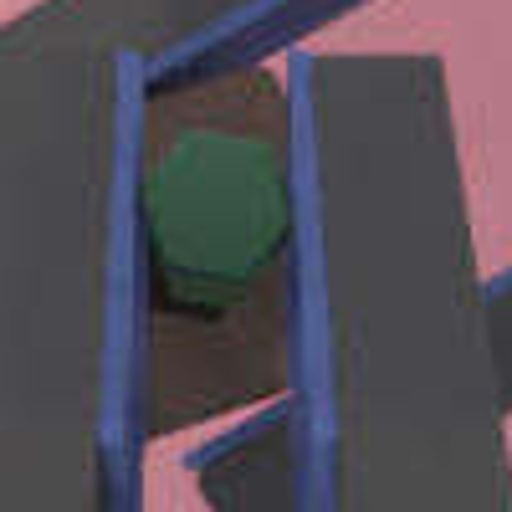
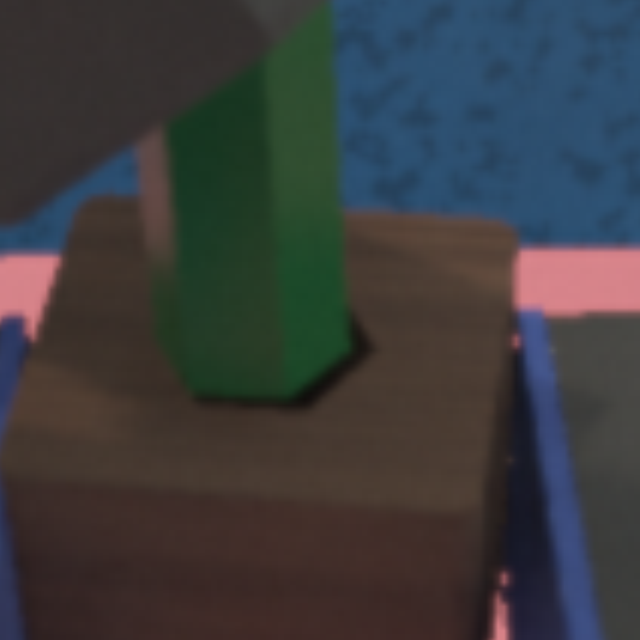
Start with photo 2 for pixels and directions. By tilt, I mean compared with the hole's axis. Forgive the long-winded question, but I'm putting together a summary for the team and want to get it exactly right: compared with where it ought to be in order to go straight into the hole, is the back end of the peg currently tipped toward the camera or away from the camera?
Away

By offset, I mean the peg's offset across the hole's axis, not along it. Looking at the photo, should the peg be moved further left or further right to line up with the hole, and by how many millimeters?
Further right, 1 mm

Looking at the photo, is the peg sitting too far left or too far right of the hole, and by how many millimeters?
Too far left, 1 mm

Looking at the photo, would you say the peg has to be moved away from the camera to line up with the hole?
Yes

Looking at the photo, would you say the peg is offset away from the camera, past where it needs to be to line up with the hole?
No

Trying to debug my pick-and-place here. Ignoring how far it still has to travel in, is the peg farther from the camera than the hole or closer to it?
Closer
